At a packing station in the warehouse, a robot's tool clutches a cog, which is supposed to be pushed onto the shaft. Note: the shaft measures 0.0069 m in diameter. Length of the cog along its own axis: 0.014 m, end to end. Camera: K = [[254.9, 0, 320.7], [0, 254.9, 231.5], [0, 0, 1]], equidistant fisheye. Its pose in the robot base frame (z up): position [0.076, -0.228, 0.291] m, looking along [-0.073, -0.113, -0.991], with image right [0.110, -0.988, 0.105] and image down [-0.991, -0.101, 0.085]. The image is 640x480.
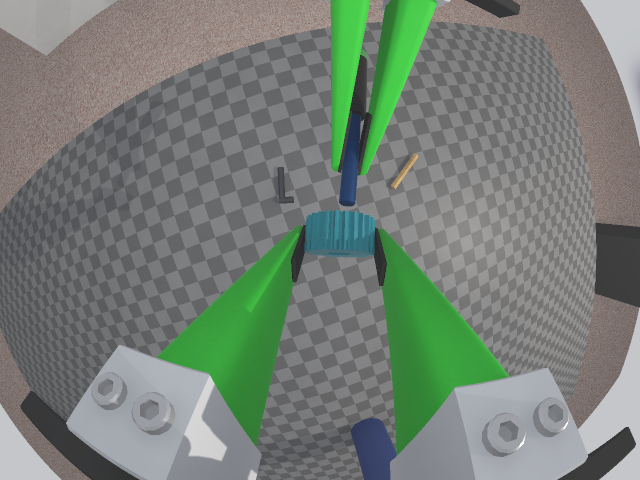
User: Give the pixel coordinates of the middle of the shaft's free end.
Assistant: (347, 204)
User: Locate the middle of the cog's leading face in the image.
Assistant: (340, 219)
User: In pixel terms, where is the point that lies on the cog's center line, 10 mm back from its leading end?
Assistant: (339, 243)
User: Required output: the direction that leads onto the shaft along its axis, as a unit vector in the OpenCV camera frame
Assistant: [0.11, -0.98, 0.17]
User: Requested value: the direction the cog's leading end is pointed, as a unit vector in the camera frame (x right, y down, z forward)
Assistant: [0.05, -0.98, 0.20]
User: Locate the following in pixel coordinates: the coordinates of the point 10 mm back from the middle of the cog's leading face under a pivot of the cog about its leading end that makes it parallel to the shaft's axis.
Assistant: (338, 243)
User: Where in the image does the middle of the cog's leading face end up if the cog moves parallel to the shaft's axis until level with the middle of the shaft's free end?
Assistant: (342, 204)
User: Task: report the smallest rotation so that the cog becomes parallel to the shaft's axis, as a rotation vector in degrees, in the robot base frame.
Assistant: [-1, -2, -3]
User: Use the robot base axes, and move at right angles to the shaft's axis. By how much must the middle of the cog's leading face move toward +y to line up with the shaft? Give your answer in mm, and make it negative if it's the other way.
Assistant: -2.0
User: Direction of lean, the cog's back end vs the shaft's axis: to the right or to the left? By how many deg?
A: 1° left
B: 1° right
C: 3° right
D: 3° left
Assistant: C
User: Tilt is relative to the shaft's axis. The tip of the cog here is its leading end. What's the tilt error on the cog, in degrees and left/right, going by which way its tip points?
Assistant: 3° left
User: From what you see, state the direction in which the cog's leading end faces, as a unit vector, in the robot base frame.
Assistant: [0.96, 0.02, -0.27]
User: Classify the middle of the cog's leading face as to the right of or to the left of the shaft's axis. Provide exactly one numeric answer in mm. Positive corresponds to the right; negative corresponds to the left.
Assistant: -2.0
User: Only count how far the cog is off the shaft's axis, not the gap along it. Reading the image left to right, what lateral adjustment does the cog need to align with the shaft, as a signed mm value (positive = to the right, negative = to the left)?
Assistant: +2.0 mm
